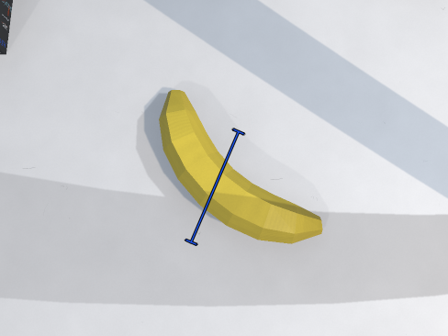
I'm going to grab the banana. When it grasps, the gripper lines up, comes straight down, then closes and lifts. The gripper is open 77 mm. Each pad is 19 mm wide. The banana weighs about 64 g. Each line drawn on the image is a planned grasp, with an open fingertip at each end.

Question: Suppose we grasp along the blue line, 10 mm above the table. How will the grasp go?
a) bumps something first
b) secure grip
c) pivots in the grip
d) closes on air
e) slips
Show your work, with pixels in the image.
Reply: Open fingertips: (191, 242) and (238, 131)
Way in: clear.
The fingers overlap it by 18 mm from their tips.
Width at the pads: 39 mm
Once gripped, the pads press on it about 5° from head-on.
Weight: about 64 g
Center of mass: (223, 179), 6 mm horizontally from the middle of where it's gripped
The pads can hold that.
Answer: b
